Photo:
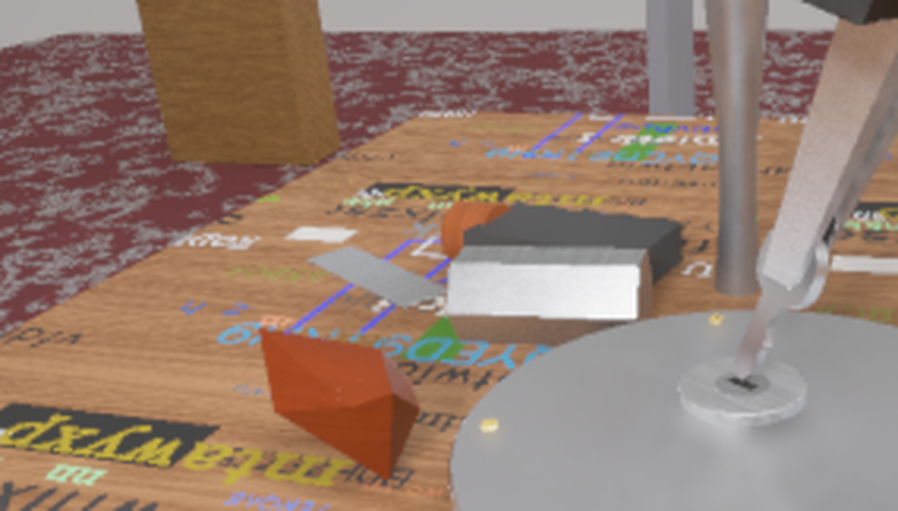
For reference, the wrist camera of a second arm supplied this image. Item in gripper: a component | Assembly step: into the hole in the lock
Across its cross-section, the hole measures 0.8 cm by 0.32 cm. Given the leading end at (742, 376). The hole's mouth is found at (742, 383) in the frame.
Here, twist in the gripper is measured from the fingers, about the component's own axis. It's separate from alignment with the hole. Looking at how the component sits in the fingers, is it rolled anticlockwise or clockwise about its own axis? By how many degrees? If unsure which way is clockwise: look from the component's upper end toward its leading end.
Can't tell exactly from this view: probably between 60 degrees clockwise and 12 degrees clockwise. A closer look or another angle would help.

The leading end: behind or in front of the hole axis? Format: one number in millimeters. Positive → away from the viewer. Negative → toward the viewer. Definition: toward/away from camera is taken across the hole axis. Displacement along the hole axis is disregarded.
0.0

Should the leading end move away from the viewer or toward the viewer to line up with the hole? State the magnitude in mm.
0.0 mm

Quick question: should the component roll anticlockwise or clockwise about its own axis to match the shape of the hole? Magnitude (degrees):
Can't tell exactly from this view: probably between 23 degrees clockwise and 24 degrees anticlockwise. A closer look or another angle would help.

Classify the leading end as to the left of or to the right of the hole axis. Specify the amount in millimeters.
0.0 mm

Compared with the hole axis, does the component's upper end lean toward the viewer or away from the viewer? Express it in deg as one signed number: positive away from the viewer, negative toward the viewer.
-3

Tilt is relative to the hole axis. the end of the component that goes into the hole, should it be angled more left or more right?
right
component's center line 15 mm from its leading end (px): (764, 326)
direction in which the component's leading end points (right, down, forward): [-0.31, 0.83, 0.46]
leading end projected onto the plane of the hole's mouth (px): (742, 383)
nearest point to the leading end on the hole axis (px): (742, 376)
